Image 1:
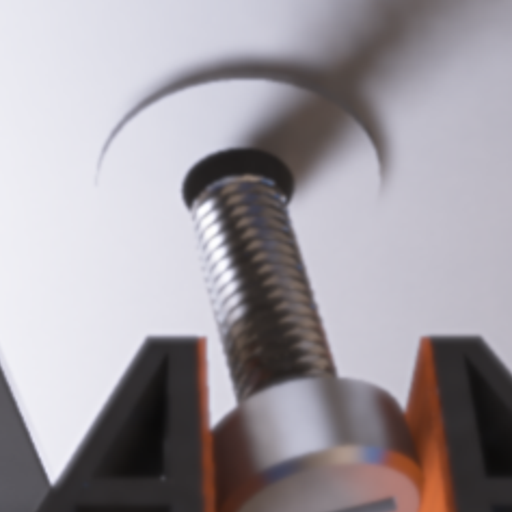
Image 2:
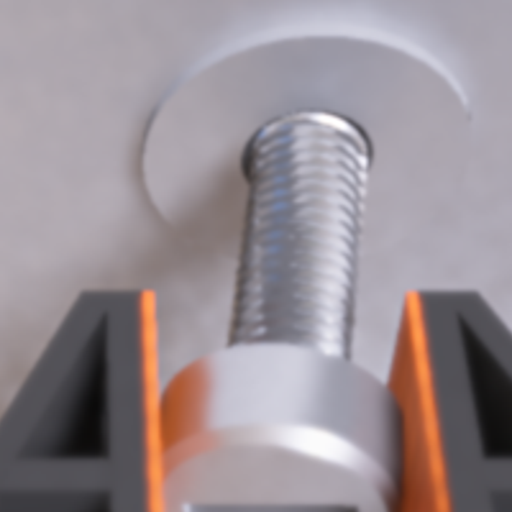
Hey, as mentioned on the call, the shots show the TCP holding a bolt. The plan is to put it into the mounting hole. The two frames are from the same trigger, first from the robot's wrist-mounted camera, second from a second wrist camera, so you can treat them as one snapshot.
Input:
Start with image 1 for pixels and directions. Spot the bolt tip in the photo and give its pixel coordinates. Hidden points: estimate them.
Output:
(236, 208)

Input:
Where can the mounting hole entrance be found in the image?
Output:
(237, 189)

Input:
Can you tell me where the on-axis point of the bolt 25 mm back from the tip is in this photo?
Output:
(305, 454)

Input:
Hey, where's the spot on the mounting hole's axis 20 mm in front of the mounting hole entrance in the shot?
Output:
(249, 381)

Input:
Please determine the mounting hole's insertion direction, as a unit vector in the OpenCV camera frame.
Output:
[0.00, -0.78, 0.63]

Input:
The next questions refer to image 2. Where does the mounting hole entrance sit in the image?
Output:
(306, 158)

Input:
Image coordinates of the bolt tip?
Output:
(310, 151)

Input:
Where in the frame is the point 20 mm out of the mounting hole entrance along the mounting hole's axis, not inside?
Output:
(332, 384)

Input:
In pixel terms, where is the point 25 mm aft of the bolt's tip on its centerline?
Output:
(279, 437)

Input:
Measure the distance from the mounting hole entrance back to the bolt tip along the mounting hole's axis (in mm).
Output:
0.7 mm

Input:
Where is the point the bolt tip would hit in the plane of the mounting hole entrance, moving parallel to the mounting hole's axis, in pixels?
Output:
(309, 144)

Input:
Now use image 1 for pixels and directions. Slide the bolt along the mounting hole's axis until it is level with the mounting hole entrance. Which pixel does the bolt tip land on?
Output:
(236, 201)

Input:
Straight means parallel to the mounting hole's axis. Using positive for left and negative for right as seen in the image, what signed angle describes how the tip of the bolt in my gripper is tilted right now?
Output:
9°

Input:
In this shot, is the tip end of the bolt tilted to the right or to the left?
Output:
It's tilted to the left.

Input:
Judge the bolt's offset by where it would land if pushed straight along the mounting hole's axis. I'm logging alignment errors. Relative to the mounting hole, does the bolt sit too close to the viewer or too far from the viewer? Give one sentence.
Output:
It sits too far from the viewer.

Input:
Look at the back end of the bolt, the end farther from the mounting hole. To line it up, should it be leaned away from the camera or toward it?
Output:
Toward it
